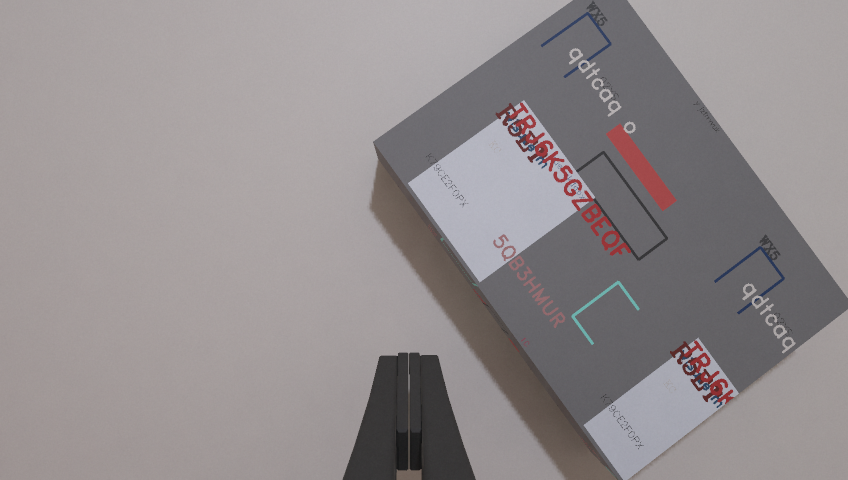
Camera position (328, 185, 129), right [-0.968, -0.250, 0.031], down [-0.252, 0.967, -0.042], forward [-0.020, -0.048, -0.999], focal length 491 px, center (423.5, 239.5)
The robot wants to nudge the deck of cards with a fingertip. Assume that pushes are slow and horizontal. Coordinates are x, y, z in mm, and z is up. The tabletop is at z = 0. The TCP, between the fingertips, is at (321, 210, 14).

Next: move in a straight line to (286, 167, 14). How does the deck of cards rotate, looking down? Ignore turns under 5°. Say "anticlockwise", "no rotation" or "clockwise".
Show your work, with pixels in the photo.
The push goes from (408, 371) to (596, 231).
In the photo, it goes mostly right.
The center of mass is at (598, 227). Projected to the push's height, it's at (605, 225).
The push's line passes through the center of mass.
Pushing right, through the center of mass, slides it with almost no turn.
Answer: no rotation
